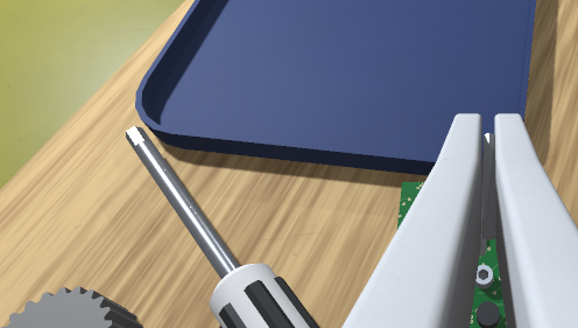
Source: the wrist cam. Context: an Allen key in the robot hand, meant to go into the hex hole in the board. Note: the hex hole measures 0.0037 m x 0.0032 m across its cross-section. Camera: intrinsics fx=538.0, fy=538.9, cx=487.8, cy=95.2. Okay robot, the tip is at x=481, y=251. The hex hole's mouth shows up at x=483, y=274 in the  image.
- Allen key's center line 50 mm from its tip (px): x=487, y=171
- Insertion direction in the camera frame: [0.00, 0.61, 0.79]
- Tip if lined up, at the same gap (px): x=483, y=263
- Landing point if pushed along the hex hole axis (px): x=481, y=263
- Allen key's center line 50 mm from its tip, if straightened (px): x=479, y=171
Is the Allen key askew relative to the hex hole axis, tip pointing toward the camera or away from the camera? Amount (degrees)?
0°
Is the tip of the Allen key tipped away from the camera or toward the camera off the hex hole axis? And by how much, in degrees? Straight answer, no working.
0°
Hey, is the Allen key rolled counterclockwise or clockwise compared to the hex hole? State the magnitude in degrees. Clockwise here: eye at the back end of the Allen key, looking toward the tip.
Unclear from this view: somewhere between 26° clockwise and 4° counterclockwise. A closer look or another angle would help.
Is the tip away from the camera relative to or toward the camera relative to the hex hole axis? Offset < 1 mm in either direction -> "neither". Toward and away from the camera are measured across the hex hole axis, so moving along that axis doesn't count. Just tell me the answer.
Away
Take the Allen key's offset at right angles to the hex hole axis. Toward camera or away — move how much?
3.6 mm toward the camera.
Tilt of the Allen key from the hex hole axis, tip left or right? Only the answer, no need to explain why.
Left
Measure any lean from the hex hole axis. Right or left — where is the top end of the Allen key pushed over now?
It is pushed over to the right.
